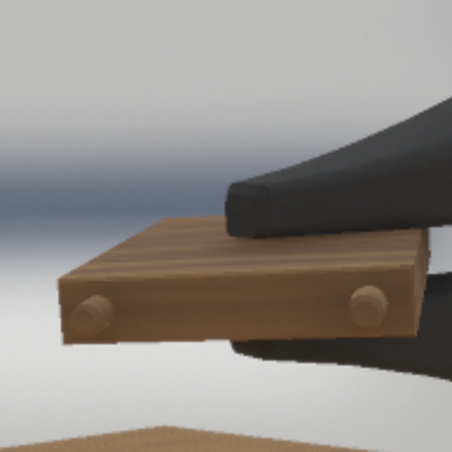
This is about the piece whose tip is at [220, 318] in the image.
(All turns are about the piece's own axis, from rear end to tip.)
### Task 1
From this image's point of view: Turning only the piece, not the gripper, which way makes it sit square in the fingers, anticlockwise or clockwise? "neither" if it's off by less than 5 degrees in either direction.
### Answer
neither
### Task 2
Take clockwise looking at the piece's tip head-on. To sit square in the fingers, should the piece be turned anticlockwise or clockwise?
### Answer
clockwise
